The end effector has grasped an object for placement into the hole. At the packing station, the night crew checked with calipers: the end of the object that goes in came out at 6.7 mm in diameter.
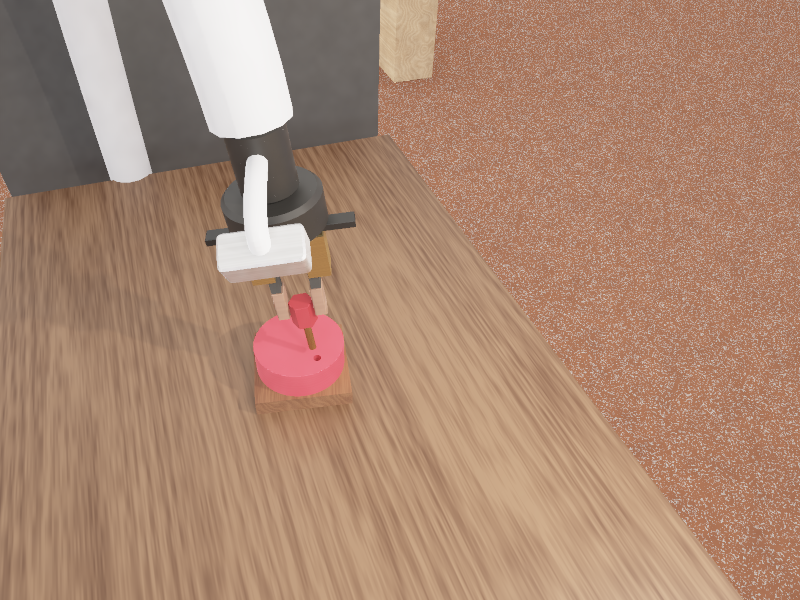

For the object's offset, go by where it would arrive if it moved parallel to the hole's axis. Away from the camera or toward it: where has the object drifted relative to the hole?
Away from it
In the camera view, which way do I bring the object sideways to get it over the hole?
To the right
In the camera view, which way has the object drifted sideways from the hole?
To the left
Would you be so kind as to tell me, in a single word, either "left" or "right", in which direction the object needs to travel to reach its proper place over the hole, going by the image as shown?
right
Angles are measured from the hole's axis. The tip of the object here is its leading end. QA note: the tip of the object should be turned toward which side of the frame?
Left
